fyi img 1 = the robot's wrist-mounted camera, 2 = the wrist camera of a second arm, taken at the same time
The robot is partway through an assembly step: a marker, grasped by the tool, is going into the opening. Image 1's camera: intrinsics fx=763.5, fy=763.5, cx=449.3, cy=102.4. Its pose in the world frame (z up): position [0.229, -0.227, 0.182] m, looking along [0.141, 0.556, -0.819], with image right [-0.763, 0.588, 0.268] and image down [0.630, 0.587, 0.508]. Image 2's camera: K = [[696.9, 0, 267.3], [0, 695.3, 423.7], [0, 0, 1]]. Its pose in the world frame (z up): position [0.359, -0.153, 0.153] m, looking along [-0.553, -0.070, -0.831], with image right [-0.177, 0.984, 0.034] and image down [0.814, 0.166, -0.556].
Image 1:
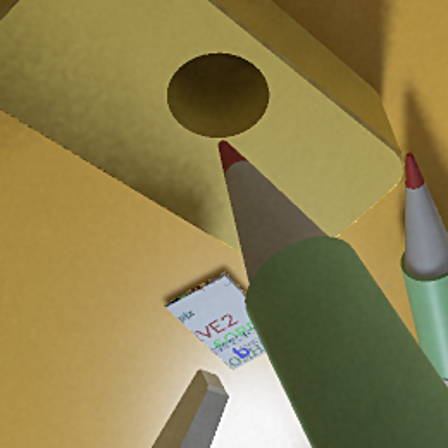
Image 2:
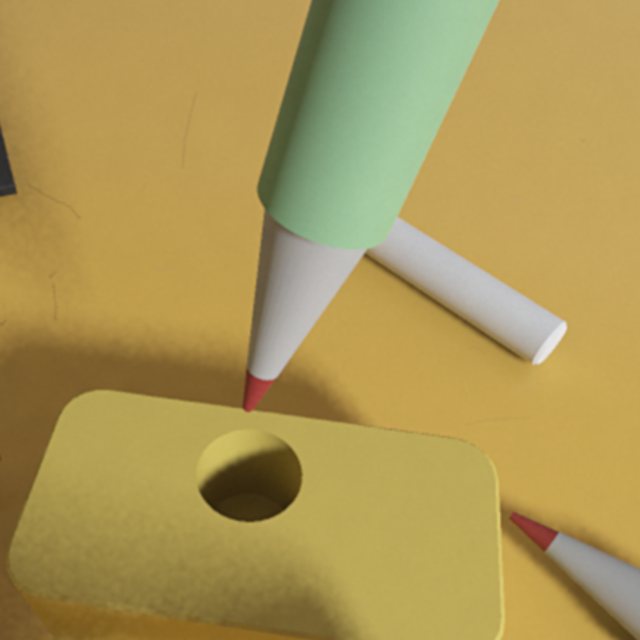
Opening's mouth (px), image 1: x=219, y=96
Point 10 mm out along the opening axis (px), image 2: x=250, y=447
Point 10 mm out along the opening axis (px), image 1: x=220, y=120
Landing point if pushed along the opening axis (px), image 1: x=220, y=90
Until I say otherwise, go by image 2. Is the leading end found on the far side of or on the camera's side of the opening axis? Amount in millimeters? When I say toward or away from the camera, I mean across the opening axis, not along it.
Far side, 1 mm
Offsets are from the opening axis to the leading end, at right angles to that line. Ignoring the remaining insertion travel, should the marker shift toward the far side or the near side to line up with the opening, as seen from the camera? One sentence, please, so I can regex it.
It should shift toward the near side.
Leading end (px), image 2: x=247, y=408
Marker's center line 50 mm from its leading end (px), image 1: x=325, y=322
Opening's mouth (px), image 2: x=249, y=473
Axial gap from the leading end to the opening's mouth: 21 mm
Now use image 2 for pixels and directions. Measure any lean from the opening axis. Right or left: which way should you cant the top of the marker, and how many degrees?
Left, 14 degrees
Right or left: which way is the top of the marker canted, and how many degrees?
Right, 14 degrees
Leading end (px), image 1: x=222, y=144
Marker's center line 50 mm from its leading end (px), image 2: x=346, y=147
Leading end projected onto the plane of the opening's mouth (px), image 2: x=246, y=468
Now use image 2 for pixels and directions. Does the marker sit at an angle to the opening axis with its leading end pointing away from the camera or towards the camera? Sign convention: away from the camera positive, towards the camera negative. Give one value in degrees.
-8
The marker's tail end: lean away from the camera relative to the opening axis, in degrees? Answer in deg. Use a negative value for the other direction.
8
